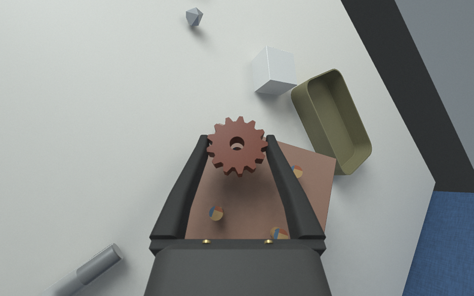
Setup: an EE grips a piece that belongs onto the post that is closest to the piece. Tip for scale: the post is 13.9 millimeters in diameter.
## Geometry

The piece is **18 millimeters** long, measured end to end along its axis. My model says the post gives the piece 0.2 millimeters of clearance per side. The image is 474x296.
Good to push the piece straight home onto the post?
Yes. It's lined up and straight, so slide it straight on.

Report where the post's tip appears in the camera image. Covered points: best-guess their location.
[237, 152]

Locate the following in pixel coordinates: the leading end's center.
[237, 149]

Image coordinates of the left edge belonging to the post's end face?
[230, 152]

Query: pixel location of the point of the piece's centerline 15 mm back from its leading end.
[237, 144]

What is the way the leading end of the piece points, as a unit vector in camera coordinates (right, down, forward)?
[0.01, 0.32, 0.95]

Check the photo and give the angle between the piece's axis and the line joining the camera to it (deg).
18°

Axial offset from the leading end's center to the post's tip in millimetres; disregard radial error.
Unclear at this size: roughly 0 to 15 mm. A closer look would help.

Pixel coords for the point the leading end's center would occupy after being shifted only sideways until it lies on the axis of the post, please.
[237, 149]

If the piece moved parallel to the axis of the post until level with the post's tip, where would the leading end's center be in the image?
[237, 152]
